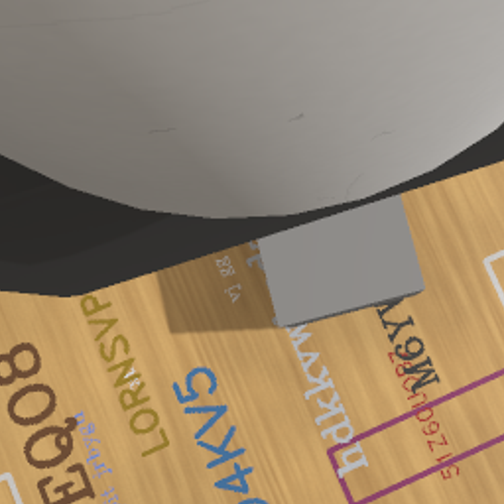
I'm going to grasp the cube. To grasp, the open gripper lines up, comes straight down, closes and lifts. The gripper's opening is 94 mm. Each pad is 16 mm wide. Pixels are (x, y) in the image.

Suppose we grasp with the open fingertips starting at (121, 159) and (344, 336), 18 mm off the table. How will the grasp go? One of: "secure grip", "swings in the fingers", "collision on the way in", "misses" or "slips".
slips
